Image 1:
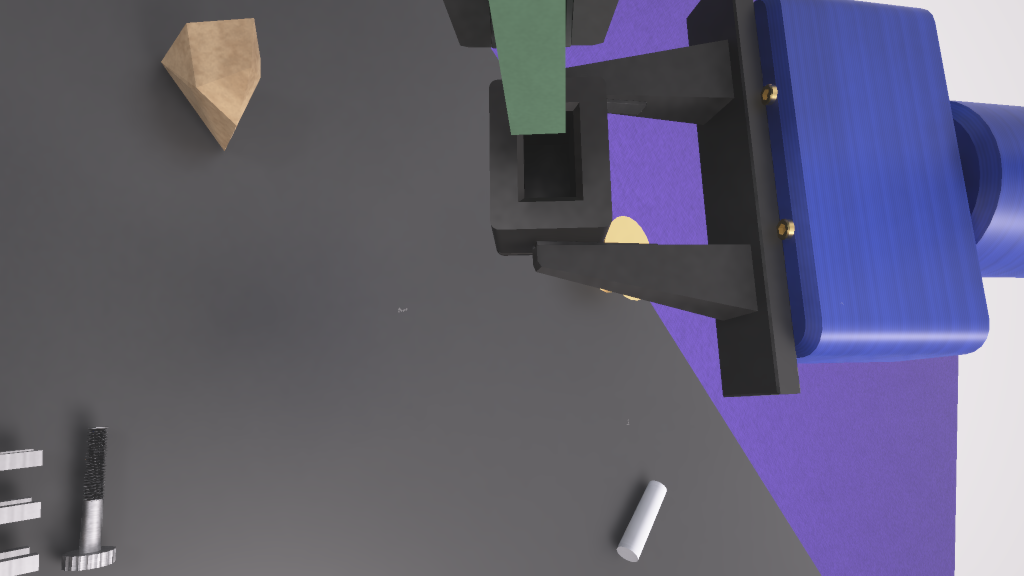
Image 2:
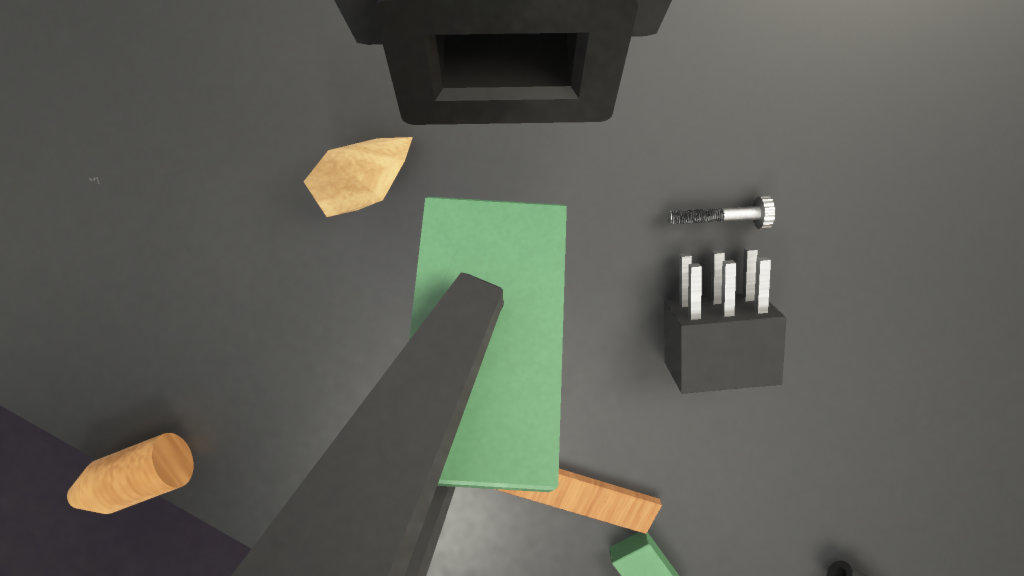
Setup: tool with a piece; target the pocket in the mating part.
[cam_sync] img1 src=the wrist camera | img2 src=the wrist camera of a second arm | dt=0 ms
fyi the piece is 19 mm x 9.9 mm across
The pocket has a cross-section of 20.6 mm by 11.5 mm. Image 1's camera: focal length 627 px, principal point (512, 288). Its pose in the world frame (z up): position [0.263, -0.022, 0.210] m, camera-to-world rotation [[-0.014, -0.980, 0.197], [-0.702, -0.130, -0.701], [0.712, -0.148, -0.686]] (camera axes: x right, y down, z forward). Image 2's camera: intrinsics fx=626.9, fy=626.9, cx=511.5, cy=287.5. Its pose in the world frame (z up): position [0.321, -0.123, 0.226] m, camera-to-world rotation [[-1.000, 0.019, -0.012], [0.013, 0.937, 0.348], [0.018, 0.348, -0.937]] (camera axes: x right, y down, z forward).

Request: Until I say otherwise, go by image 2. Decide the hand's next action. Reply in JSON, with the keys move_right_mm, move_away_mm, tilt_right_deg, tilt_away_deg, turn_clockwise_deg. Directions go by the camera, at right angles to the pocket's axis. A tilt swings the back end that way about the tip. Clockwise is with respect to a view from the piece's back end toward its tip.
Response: {"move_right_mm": 1.9, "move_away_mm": -2.6, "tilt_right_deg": 4, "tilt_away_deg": -3, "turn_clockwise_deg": -1}

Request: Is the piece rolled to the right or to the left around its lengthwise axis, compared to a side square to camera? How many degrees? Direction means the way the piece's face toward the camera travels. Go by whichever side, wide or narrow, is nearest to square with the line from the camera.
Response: 2.1 deg left

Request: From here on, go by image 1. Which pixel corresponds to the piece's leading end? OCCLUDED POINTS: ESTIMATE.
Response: (538, 89)

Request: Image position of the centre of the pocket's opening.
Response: (549, 151)

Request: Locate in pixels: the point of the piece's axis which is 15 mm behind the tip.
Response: (534, 36)

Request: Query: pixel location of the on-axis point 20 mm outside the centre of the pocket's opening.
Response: (551, 108)

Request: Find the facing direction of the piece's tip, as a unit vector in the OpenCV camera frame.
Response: [0.08, 0.27, 0.96]

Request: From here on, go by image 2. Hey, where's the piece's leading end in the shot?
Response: (496, 215)

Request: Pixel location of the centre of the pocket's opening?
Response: (506, 69)

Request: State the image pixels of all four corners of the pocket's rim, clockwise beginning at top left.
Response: (435, 42), (578, 40), (570, 93), (442, 95)

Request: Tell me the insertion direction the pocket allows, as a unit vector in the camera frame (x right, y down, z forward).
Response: [-0.02, -0.93, 0.38]

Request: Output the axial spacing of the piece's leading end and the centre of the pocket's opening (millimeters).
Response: 24

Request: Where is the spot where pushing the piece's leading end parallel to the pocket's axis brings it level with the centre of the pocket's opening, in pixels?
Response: (494, 80)

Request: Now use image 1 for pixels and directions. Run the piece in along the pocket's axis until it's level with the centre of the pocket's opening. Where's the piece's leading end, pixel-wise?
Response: (537, 143)
